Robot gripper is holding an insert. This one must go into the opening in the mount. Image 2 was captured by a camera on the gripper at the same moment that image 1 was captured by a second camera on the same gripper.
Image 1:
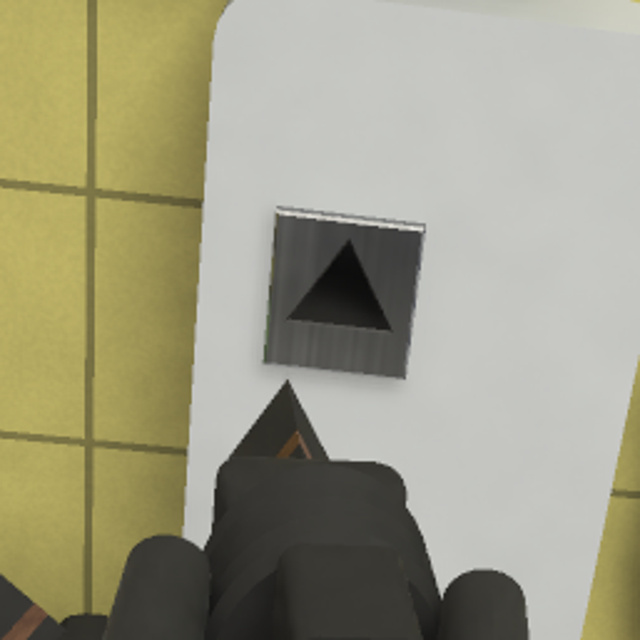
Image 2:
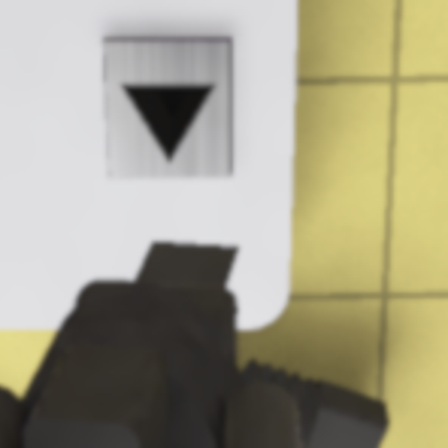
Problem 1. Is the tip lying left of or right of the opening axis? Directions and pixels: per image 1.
left
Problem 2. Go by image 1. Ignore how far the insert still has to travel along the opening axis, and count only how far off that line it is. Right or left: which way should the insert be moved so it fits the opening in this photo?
right
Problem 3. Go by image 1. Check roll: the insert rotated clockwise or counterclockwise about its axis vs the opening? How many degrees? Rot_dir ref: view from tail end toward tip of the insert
0°
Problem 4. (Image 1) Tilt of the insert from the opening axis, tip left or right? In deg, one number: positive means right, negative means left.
-9
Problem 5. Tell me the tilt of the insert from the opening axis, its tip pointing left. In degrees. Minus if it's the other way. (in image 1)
9
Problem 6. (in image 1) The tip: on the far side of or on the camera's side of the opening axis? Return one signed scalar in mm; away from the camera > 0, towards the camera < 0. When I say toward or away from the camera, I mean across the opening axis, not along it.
-2.7
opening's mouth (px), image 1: (342,298)
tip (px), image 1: (282,431)
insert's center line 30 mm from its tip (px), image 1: (309,590)
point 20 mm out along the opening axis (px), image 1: (335,362)
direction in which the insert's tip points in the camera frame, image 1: [-0.15, -0.52, 0.84]
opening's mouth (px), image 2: (168,111)
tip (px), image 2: (196,265)
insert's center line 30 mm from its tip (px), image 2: (148,394)
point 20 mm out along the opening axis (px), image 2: (164,162)
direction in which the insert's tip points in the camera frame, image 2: [0.15, -0.49, 0.86]
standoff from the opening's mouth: 45.2 mm
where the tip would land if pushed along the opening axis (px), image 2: (200,130)
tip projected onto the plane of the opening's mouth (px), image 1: (308,272)
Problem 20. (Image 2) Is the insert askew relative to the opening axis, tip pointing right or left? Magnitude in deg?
right, 9°
